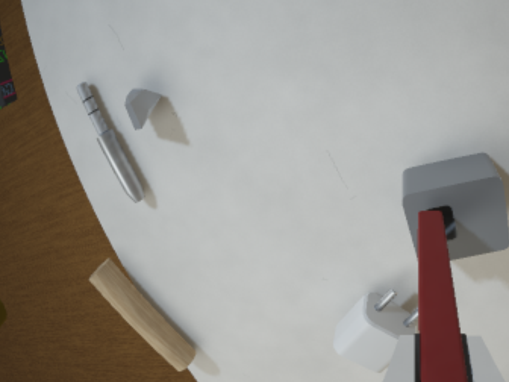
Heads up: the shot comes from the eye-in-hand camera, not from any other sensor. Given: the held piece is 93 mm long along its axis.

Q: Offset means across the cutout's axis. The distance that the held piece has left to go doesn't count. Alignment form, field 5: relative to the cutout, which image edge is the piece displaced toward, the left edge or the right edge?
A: Left edge
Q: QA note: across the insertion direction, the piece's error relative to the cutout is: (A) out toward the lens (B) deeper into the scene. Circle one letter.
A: A
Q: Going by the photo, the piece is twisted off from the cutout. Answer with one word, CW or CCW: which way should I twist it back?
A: CCW
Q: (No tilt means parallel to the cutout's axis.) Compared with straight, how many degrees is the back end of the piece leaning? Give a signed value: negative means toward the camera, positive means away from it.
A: -7°
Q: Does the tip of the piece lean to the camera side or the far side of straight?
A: It leans to the far side, by 7°.
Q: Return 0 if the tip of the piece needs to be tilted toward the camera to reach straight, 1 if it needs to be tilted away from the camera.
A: 0
